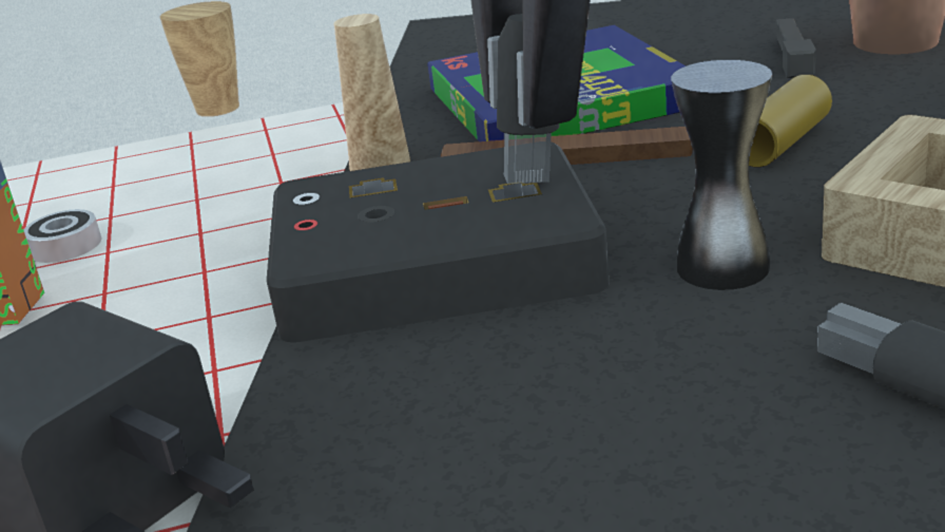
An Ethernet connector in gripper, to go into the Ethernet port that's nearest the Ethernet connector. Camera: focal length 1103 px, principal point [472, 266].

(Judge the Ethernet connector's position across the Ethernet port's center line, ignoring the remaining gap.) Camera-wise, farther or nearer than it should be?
Farther
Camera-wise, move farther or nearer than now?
Nearer
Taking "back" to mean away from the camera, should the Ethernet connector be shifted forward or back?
forward
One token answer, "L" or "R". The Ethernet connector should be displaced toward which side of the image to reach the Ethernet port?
L
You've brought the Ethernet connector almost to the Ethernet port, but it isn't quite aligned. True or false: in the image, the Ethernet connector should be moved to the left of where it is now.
True
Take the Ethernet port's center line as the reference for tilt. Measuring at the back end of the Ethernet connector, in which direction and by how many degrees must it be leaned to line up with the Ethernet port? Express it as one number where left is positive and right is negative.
+6.8°
